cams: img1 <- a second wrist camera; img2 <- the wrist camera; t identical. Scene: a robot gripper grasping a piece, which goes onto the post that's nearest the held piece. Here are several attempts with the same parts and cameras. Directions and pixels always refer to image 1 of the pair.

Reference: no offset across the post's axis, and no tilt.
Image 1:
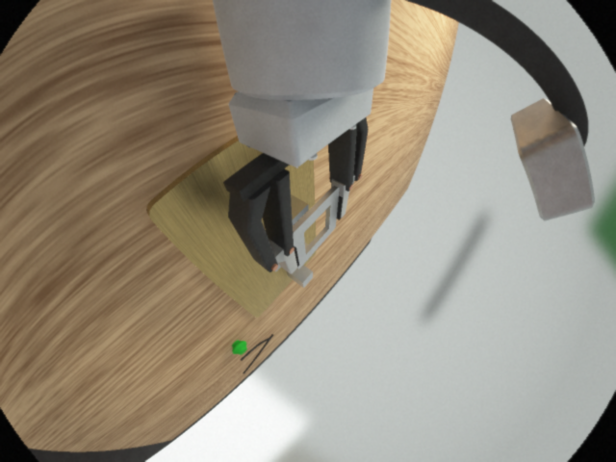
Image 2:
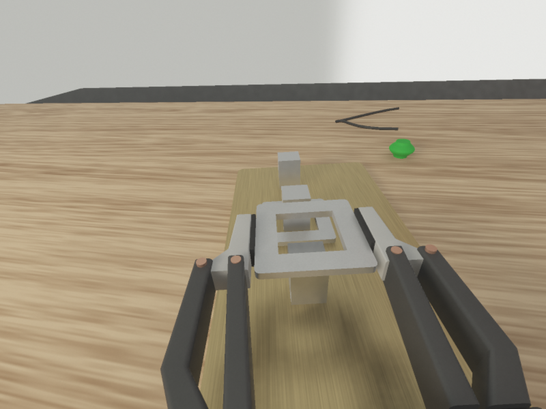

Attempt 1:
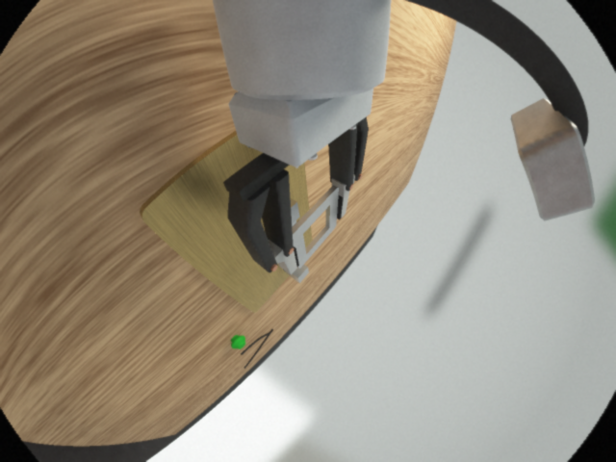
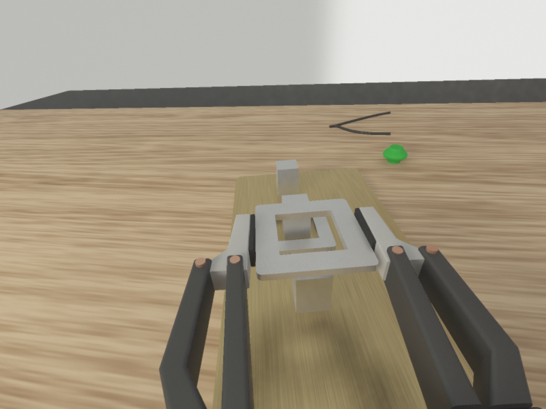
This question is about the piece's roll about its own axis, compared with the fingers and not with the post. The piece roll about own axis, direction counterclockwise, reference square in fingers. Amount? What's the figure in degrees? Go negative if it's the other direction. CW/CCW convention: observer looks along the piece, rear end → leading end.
2
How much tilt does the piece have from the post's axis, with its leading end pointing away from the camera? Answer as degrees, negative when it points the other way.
0
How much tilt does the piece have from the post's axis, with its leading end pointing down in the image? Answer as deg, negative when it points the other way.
0
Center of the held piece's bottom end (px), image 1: [313, 228]
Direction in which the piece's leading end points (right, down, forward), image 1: [-0.77, -0.50, 0.40]

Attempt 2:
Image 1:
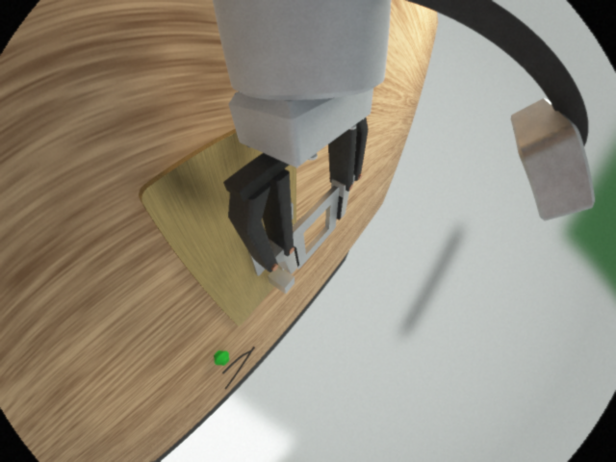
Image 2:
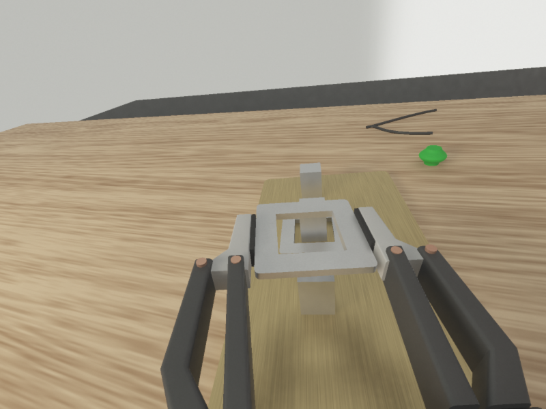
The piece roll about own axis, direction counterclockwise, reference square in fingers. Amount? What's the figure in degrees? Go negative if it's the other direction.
0
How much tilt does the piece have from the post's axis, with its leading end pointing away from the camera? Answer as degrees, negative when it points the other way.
3
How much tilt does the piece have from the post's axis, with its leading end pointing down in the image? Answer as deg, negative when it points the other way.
-3
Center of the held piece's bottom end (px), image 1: [313, 228]
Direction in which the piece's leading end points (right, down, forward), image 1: [-0.77, -0.50, 0.39]
